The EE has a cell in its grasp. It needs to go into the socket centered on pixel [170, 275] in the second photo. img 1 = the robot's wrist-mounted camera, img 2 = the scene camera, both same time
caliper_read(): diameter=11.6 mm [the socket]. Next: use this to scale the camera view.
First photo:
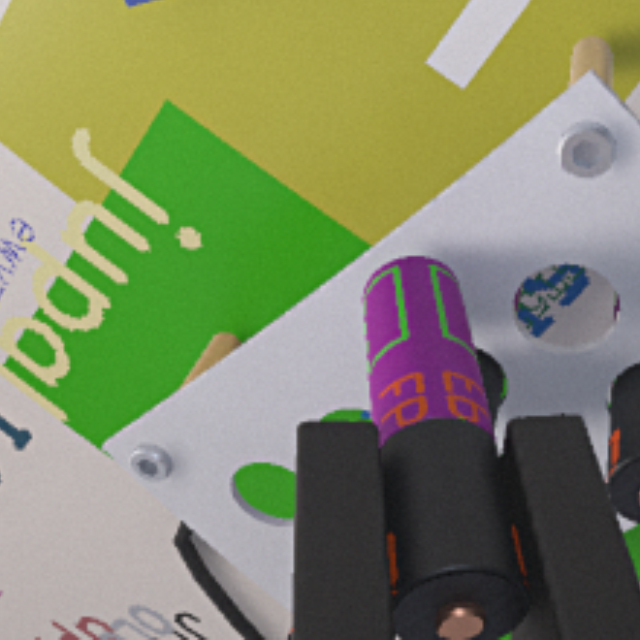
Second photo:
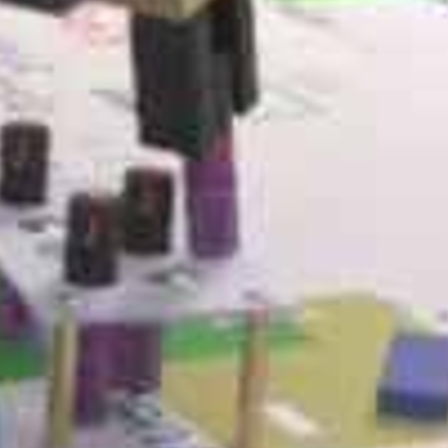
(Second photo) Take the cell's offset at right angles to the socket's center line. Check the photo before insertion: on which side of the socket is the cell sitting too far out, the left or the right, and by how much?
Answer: The right, 7.9 mm

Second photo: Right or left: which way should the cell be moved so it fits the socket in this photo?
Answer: left

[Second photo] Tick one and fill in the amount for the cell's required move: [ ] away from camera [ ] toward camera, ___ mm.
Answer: Toward camera, 14.6 mm

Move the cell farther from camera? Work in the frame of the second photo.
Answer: No

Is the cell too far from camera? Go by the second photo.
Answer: Yes

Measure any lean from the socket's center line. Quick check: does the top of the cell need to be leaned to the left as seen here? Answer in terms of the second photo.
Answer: No.

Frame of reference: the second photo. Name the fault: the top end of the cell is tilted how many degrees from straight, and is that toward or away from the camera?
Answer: 14.1 degrees toward the camera
